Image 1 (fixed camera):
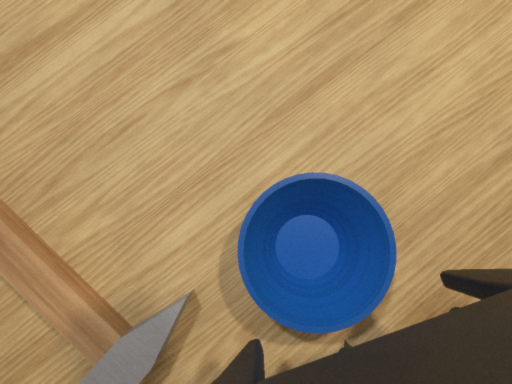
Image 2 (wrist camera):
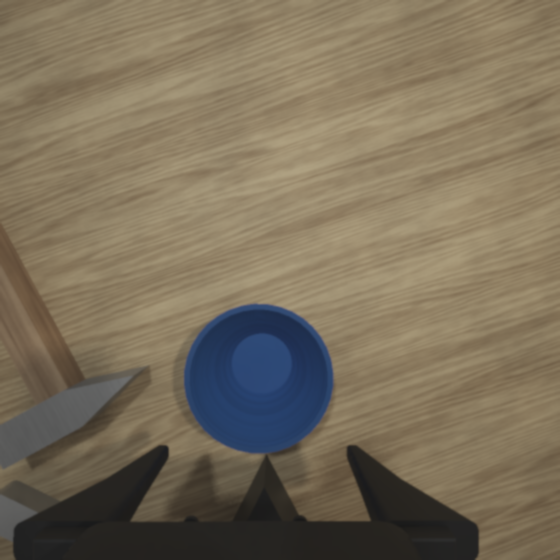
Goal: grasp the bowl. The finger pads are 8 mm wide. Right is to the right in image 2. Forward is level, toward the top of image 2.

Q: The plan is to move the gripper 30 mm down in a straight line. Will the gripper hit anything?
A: No.
